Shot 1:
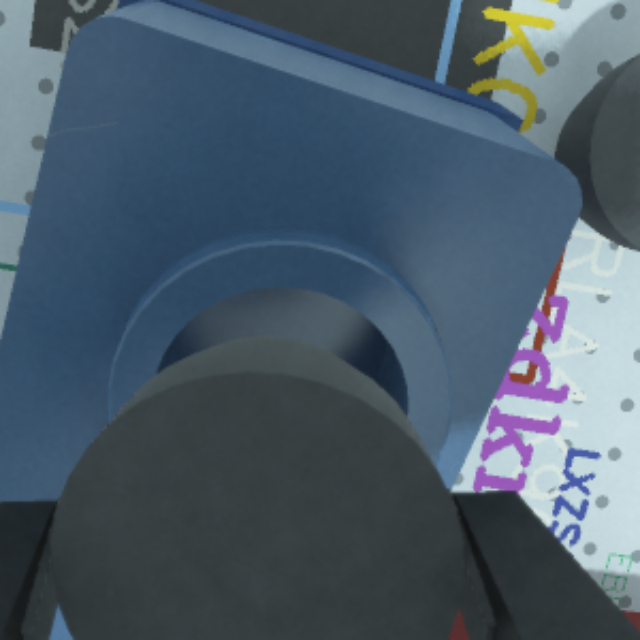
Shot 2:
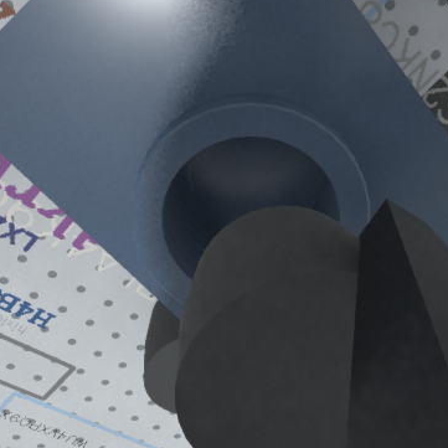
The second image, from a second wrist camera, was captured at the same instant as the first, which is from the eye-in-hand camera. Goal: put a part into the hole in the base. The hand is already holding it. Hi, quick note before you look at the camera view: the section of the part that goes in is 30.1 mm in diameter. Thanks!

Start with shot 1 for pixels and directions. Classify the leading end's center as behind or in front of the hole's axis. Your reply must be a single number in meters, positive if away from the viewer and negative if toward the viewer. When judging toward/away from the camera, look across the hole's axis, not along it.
-0.004
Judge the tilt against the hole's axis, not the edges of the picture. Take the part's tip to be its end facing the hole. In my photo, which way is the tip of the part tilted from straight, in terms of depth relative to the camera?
Away from the camera
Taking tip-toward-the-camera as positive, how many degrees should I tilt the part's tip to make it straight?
6 degrees
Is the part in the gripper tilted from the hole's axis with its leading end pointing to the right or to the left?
right
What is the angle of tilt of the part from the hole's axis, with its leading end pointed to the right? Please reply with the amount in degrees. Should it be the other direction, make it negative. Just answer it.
2
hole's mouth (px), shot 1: (278, 411)
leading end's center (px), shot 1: (266, 458)
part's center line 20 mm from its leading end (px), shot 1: (257, 544)
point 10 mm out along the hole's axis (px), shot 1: (279, 448)
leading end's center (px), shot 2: (279, 284)
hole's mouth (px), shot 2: (251, 223)
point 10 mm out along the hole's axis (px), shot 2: (252, 249)
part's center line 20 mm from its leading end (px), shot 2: (305, 365)
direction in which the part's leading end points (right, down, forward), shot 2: [-0.15, -0.51, 0.85]
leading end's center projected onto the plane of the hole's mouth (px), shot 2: (273, 227)
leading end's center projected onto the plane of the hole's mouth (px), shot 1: (267, 382)
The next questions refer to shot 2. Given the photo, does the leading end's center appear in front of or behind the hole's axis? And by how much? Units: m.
behind, 0.001 m
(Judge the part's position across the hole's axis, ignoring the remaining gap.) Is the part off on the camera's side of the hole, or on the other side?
the other side
